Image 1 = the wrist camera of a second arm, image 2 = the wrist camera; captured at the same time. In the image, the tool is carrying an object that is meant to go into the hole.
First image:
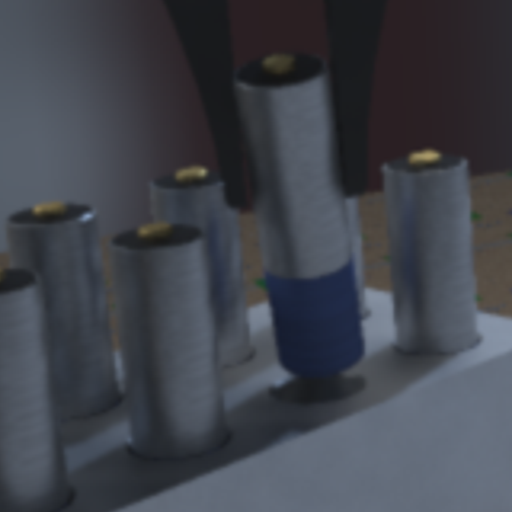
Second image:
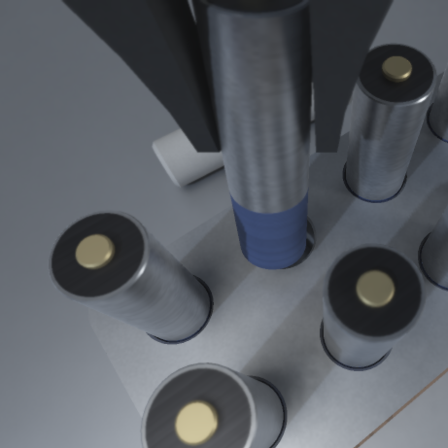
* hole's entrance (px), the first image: [317, 386]
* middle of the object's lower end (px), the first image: [322, 355]
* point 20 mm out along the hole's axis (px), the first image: [307, 267]
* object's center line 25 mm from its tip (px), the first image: [302, 219]
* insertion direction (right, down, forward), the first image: [0.07, 0.96, 0.25]
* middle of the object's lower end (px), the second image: [273, 243]
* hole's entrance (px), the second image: [282, 236]
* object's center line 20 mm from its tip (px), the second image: [268, 176]
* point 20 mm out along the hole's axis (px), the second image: [270, 192]
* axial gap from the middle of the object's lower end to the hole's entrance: 4.0 mm
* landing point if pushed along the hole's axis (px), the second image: [275, 250]
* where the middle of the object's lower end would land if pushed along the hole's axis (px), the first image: [324, 379]

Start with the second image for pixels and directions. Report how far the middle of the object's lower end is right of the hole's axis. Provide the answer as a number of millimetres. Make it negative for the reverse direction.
-2.2

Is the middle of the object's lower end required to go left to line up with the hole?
no

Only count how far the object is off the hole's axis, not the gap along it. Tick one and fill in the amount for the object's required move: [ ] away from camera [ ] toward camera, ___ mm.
Away from camera, 2.8 mm

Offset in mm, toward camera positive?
2.8 mm

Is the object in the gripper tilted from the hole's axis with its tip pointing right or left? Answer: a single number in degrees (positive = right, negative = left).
-7

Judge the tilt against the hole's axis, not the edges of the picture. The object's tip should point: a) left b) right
b

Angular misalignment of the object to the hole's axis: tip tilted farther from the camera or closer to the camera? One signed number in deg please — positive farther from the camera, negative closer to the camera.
-11

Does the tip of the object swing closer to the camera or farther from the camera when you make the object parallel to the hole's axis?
farther

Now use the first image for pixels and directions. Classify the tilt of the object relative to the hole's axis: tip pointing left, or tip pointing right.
right

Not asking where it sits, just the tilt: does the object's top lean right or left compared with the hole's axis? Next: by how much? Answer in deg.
3° left

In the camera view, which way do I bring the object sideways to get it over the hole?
To the left

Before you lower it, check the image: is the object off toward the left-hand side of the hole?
No
